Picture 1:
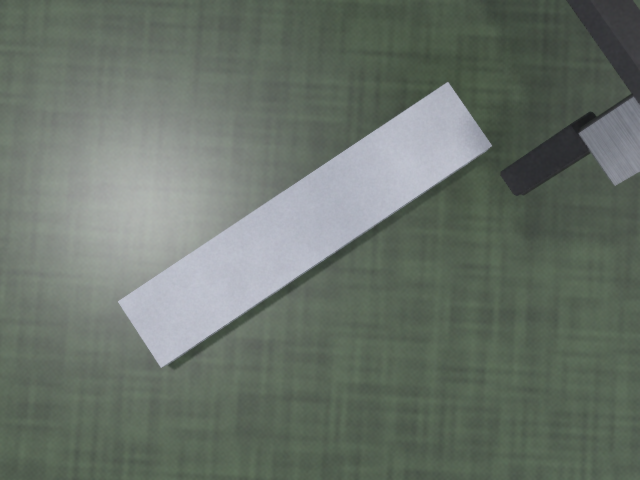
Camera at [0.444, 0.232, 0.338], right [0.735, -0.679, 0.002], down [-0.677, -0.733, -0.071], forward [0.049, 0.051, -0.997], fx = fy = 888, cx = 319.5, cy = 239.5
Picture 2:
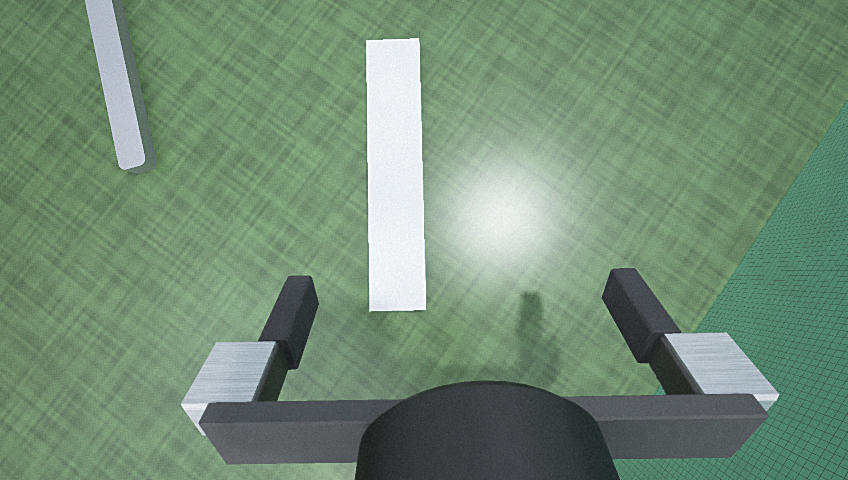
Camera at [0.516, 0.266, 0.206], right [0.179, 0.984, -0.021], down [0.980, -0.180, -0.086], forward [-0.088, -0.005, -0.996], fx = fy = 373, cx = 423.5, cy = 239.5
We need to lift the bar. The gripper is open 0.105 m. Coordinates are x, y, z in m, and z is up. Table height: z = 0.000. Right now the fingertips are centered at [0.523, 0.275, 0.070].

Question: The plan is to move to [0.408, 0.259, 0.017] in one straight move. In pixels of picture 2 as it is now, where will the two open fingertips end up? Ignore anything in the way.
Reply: [284, 75] and [481, 69]

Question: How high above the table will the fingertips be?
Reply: 0.017 m

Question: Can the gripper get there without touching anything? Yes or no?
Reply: Yes
